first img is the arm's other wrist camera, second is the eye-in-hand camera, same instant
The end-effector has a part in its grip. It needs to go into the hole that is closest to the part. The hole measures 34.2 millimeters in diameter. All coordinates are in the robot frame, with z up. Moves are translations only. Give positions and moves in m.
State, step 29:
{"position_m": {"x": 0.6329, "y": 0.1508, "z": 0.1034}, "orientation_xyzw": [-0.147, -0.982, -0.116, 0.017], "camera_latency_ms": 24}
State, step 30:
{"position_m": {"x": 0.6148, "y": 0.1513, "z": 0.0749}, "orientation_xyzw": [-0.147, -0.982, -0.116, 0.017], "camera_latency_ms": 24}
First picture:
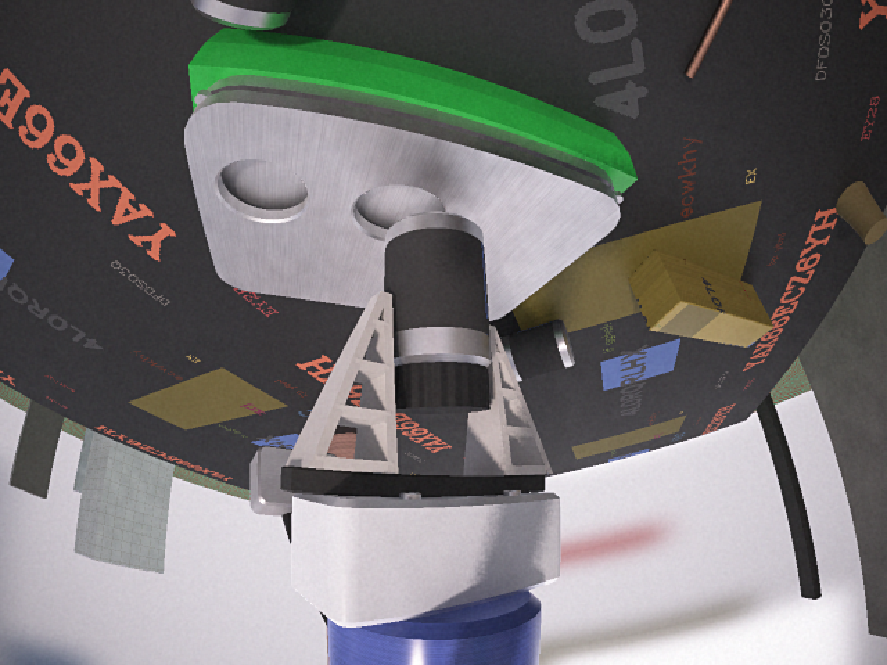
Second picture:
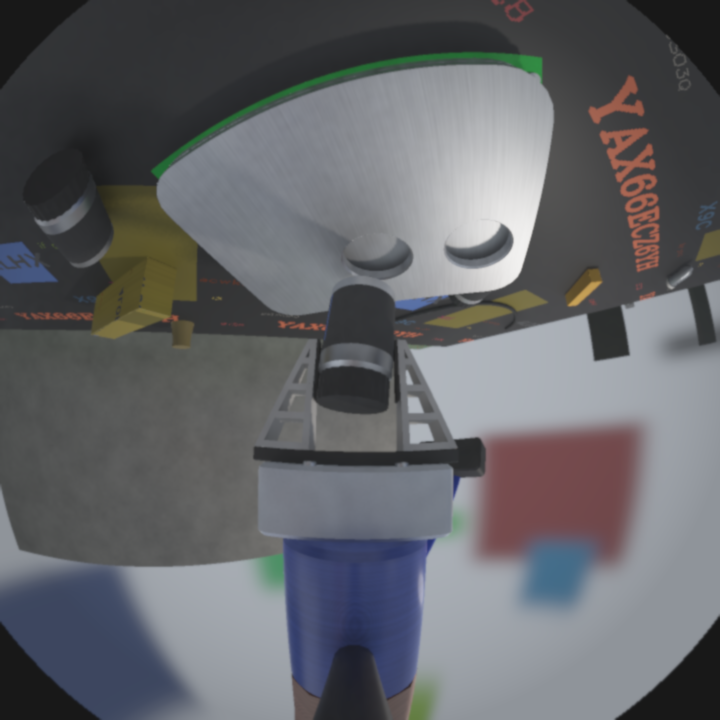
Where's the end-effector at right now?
{"x": 0.6148, "y": 0.1513, "z": 0.0749}
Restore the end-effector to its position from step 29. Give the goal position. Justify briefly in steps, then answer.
Now at {"x": 0.6148, "y": 0.1513, "z": 0.0749}
Move by {"x": 0.0181, "y": -0.0005, "z": 0.0285}
x: 0.6148 + 0.0181 = 0.6329
y: 0.1513 - 0.0005 = 0.1508
z: 0.0749 + 0.0285 = 0.1034
Final answer: {"x": 0.6329, "y": 0.1508, "z": 0.1034}
